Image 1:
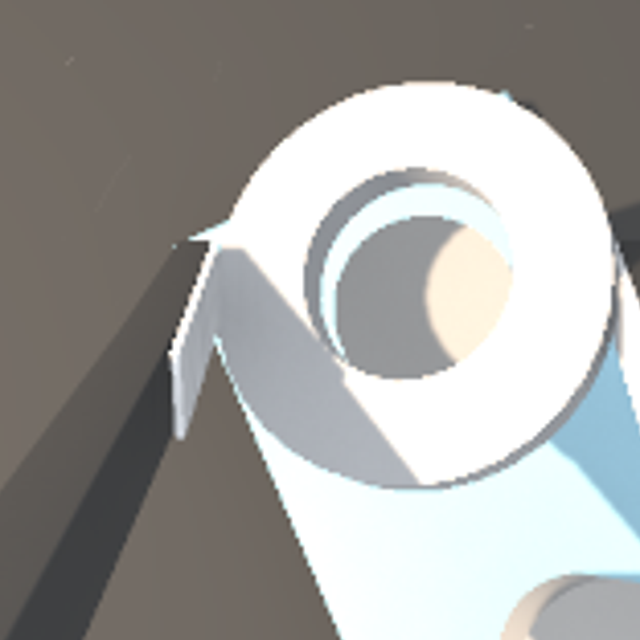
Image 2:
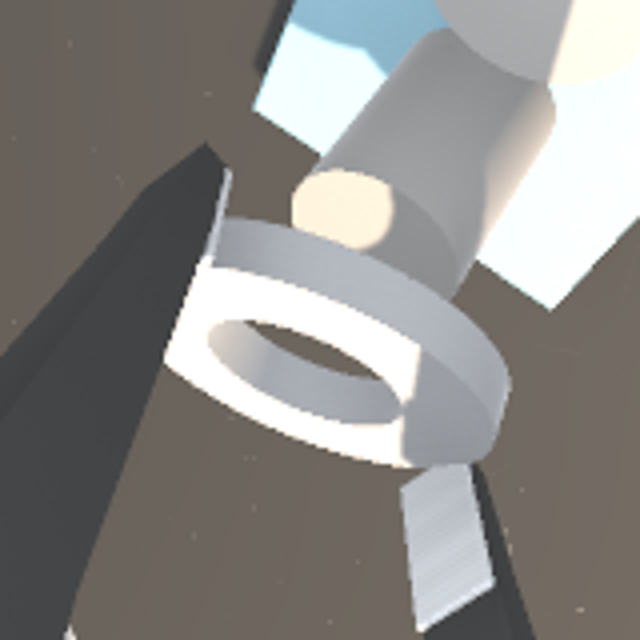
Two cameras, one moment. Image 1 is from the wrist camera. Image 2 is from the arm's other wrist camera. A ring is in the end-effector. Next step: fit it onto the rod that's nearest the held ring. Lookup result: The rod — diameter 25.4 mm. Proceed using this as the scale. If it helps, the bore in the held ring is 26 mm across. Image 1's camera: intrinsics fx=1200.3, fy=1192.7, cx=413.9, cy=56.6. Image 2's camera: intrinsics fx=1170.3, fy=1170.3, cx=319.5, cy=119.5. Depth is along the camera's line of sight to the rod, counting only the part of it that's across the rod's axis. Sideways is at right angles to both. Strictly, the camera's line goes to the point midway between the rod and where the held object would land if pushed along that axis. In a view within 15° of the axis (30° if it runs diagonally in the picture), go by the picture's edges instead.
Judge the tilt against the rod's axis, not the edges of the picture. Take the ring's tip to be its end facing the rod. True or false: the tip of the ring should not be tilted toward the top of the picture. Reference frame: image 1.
False

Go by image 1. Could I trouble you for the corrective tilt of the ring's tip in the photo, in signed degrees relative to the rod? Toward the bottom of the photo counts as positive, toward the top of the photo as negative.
-3.4°

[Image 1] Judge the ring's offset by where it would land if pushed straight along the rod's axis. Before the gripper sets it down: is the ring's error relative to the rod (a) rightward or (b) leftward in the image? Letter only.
b

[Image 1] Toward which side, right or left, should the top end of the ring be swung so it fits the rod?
right
